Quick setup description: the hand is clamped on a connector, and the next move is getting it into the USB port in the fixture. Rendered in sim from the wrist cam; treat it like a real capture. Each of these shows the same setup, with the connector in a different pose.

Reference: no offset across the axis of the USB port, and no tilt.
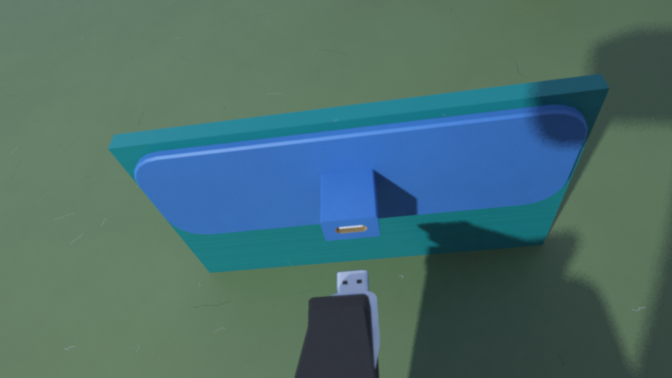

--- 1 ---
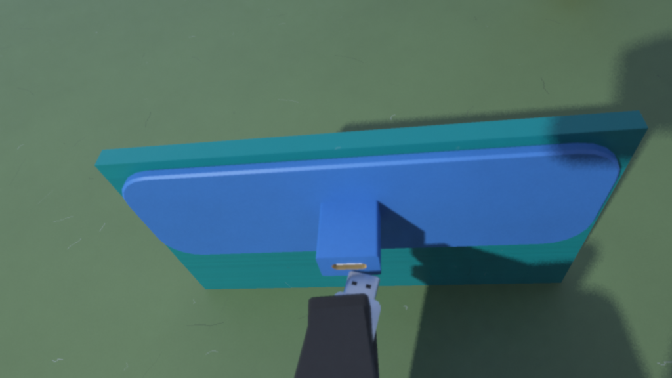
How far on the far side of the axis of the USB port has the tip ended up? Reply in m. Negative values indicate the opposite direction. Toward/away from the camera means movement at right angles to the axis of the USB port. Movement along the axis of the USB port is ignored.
+0.003

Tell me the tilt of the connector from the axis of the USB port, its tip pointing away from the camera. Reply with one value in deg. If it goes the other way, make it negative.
-2

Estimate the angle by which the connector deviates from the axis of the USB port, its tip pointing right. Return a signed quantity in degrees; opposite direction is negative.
+13

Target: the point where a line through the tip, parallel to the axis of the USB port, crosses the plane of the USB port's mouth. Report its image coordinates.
(364, 271)

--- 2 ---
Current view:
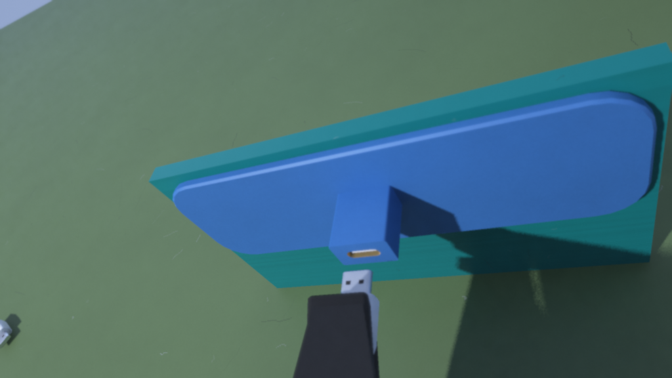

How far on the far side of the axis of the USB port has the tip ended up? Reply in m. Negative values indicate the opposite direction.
+0.004

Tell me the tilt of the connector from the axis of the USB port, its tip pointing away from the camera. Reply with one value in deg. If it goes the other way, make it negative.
-3

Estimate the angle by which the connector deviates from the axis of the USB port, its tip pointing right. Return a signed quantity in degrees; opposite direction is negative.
-2

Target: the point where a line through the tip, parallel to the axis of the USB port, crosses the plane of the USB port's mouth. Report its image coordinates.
(359, 259)

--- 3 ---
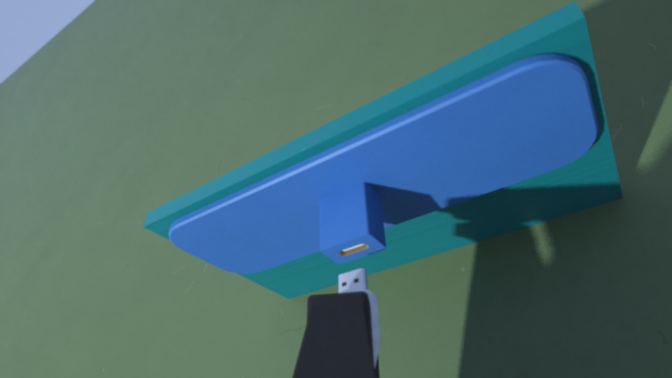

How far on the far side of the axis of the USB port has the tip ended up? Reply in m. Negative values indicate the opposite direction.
-0.001

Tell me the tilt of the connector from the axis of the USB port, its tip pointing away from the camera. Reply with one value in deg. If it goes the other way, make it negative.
+2

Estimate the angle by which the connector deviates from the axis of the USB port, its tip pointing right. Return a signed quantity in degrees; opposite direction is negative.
+1

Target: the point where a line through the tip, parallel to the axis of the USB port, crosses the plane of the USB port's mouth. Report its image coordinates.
(350, 247)
